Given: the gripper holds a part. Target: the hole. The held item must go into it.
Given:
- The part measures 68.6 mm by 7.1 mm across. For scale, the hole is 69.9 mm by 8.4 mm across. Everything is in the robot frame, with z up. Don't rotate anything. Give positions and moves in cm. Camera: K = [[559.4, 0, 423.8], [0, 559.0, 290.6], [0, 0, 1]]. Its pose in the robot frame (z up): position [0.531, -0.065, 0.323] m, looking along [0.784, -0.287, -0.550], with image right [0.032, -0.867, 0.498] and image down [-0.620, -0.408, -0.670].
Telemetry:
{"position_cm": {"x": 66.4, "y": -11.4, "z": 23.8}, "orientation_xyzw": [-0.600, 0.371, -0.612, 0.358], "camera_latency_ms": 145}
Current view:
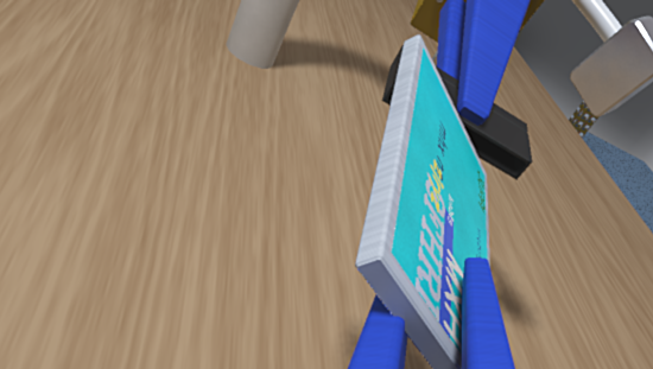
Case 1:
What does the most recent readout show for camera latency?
145 ms
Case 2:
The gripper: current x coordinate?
66.4
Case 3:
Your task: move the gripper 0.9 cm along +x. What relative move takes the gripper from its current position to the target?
{"x": 0.9, "y": 0.0, "z": 0.0}
